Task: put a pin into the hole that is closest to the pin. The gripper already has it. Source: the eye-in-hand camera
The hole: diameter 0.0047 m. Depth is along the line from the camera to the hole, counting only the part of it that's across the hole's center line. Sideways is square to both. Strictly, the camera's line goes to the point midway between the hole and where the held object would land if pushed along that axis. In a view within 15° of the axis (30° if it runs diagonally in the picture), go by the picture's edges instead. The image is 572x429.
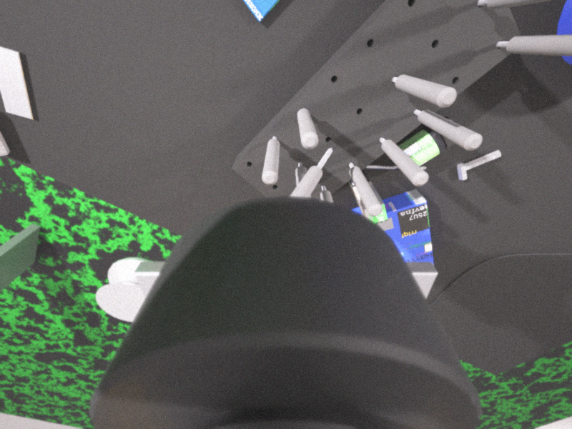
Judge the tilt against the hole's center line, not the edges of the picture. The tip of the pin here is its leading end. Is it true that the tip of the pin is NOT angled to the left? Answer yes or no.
yes
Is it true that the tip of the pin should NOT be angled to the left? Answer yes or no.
no
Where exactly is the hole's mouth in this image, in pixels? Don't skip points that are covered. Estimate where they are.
(328, 139)
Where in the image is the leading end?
(331, 148)
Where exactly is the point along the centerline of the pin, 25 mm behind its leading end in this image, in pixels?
(322, 162)
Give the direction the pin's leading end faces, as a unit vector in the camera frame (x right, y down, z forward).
[0.39, -0.57, 0.72]
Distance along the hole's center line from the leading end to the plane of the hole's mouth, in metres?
0.0202 m
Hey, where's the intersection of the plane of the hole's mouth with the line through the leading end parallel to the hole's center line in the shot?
(328, 139)
